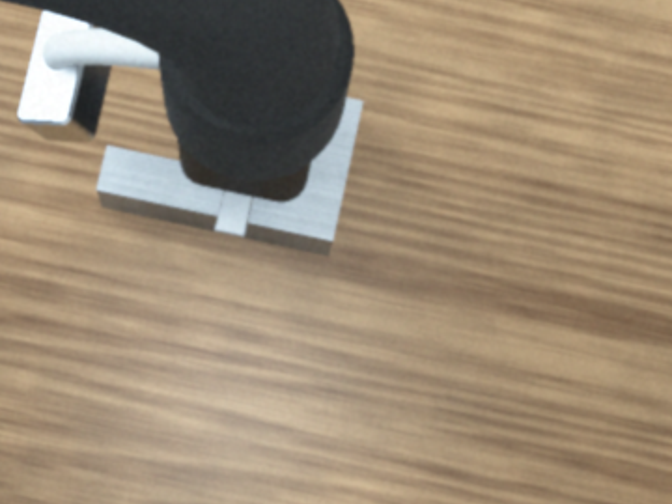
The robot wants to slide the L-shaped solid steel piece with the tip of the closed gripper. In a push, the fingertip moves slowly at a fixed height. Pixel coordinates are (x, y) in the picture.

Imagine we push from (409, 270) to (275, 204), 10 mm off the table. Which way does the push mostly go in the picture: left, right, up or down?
left

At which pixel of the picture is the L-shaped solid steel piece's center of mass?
(251, 187)

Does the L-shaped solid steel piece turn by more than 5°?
No
